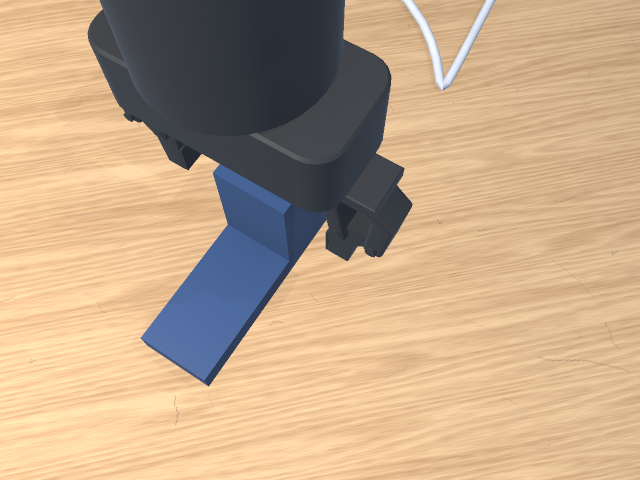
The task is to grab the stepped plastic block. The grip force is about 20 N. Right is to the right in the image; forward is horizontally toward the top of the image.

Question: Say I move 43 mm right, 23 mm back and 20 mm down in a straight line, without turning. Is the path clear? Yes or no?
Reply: No
